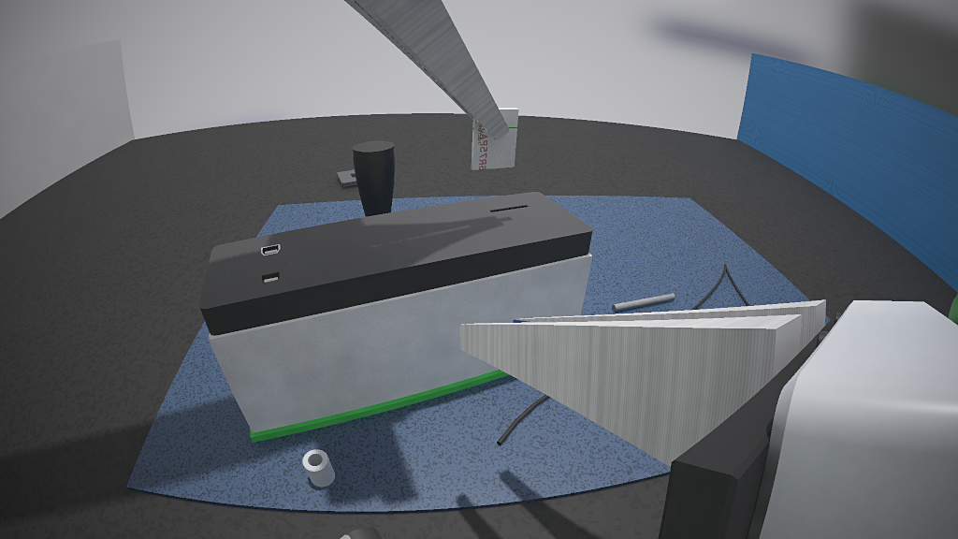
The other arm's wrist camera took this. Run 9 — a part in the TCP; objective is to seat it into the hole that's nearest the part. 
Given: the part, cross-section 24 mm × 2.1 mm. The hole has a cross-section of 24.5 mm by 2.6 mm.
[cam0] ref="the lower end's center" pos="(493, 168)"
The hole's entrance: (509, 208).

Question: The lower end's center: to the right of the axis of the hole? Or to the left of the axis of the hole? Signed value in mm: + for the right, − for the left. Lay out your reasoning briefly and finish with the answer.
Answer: Lower end at (493, 168), hole at (509, 208)
Gap along the axis ≈ 29.3 mm
Pushed straight in, it lands at (490, 218)
Its miss has a component of 18.4 px to the left
Scale that way ≈ 1.75 px/mm
Offset = 18.4 / 1.75 = 10.5 mm
So: -10.5
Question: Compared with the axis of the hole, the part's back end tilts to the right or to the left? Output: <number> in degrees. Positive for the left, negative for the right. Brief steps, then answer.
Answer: Lower end at (493, 168)
10 mm back along its center line: (494, 150)
If it were straight, that would be at (493, 150)
The difference has a component of 0.3 px to the right
At about 1.94 px/mm, that's 0.3 / 1.94 = 0.2 mm
Its back end leans asin(0.2 / 10) = 1° that way, so its lower end points to the left
So: -1
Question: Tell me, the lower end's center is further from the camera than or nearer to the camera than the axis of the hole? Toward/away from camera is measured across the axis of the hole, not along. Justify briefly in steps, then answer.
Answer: Lower end at (493, 168), hole at (509, 208)
Gap along the axis ≈ 29.3 mm
Pushed straight in, it lands at (490, 218)
Its miss has a component of 11.5 px nearer to the camera
Scale that way ≈ 0.71 px/mm
Offset = 11.5 / 0.71 = 16.2 mm
So: nearer
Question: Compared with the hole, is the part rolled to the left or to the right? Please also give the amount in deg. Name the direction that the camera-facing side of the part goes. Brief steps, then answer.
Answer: Across its lower end, its midline runs from (471, 169) to (513, 166)
Matched to the hole, that would run from (472, 170) to (513, 166)
So it's rolled about 2° to the left
So: left, 2°
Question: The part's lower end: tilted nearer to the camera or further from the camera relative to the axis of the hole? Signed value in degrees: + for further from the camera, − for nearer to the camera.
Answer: -1
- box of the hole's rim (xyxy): [489, 204, 528, 211]
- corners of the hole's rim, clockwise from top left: (489, 210), (526, 204), (528, 206), (491, 211)
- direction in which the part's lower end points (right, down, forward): [-0.05, 0.86, 0.51]
